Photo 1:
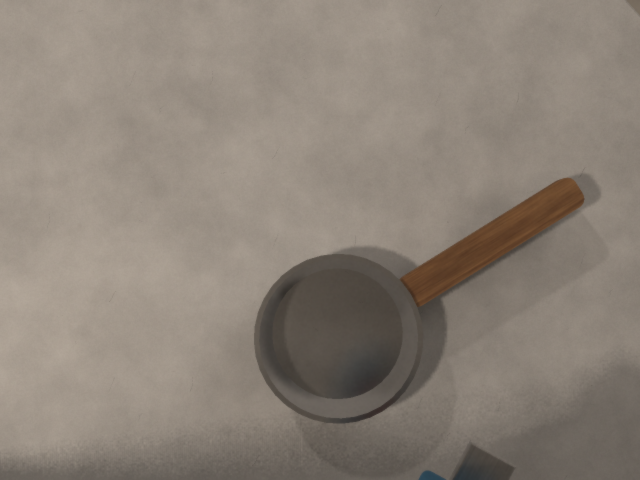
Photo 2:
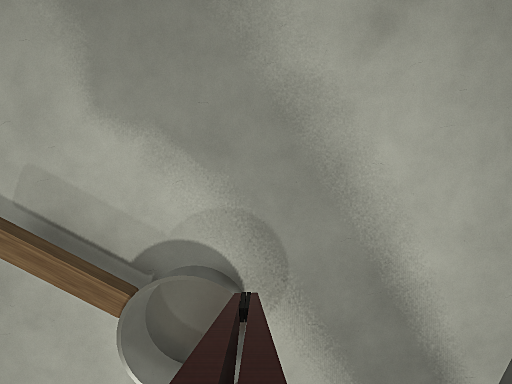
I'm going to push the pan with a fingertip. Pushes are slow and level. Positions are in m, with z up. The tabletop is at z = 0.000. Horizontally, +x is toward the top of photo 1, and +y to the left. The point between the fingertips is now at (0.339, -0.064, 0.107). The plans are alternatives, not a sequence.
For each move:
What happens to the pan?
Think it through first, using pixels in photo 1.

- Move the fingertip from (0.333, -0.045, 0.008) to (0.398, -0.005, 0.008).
Center of mass: (355, 324)
Path: (368, 463) to (309, 368)
Looking along the push, its line passes 0.043 m left of the center of mass.
Pushing on the left turns it clockwise.
Answer: It slides, and turns clockwise by about 30° (seen from above).

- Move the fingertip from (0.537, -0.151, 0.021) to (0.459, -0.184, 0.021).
Center of mass: (355, 324)
Path: (524, 165) to (575, 281)
Looking along the push, its line passes 0.147 m left of the center of mass.
Pushing on the left turns it clockwise.
Answer: It slides, and turns clockwise by about 25° (seen from above).

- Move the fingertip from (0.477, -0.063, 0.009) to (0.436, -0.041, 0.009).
Center of mass: (355, 324)
Path: (393, 253) to (361, 313)
Looking along the push, its line passes 0.001 m left of the center of mass.
That leaves almost no lever to turn it.
Answer: It slides along with almost no turn.

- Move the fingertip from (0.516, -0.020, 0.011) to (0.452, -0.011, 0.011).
Center of mass: (355, 324)
Path: (331, 197) to (317, 291)
Looking along the push, its line passes 0.029 m right of the center of mass.
Pushing on the right turns it counterclockwise.
Answer: It slides, and turns counterclockwise by about 20° (seen from above).

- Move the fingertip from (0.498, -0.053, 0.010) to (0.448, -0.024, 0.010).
Center of mass: (355, 324)
Path: (378, 223) to (336, 296)
Looking along the push, its line passes 0.020 m right of the center of mass.
Pushing on the right turns it counterclockwise.
Answer: It slides, and turns counterclockwise by about 15° (seen from above).

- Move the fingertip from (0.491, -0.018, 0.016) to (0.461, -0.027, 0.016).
Center of mass: (355, 324)
Path: (328, 233) to (341, 278)
The line of the push goes through the center of mass.
That leaves almost no lever to turn it.
Answer: It slides along with almost no turn.

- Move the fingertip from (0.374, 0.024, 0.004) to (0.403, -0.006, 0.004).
Center of mass: (355, 324)
Path: (267, 402) to (310, 361)
Looking along the push, its line passes 0.002 m left of the center of mass.
That leaves almost no lever to turn it.
Answer: It slides along with almost no turn.

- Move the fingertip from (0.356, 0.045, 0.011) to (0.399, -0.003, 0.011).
Center of mass: (355, 324)
Path: (235, 431) to (306, 367)
The line of the push goes through the center of mass.
That leaves almost no lever to turn it.
Answer: It slides along with almost no turn.
